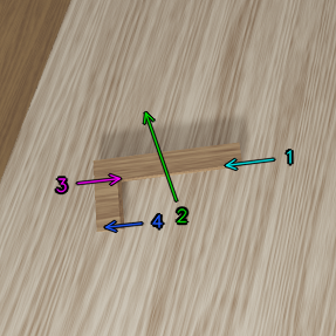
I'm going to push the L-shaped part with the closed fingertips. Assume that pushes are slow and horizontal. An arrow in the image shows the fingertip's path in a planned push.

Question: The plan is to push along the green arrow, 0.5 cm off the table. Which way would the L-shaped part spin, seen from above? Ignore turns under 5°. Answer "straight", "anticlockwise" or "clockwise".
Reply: anticlockwise
